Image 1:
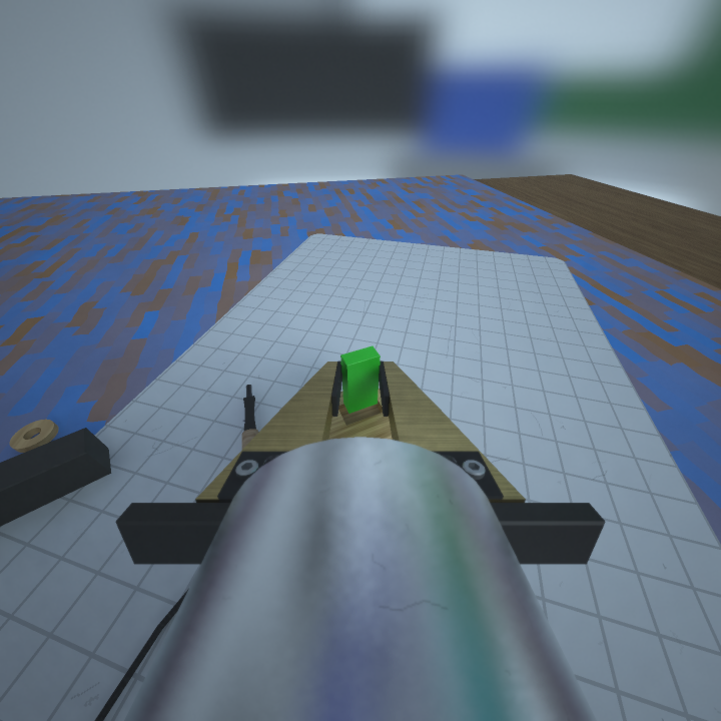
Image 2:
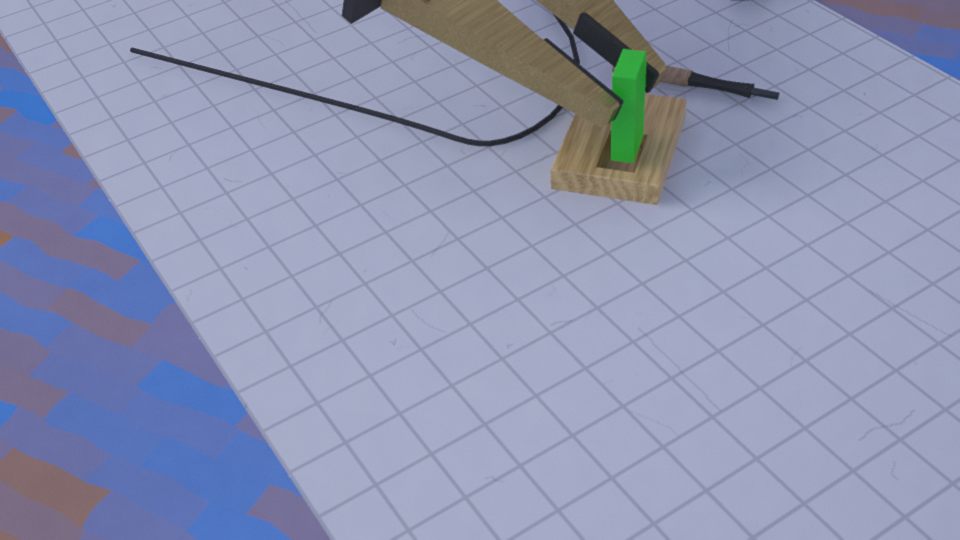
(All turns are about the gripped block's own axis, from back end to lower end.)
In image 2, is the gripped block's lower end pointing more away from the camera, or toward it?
Away
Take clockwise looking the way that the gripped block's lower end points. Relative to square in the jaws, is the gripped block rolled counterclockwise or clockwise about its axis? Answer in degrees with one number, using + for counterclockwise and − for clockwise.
+24
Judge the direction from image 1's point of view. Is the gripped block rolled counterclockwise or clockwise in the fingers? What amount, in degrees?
Counterclockwise, 24°
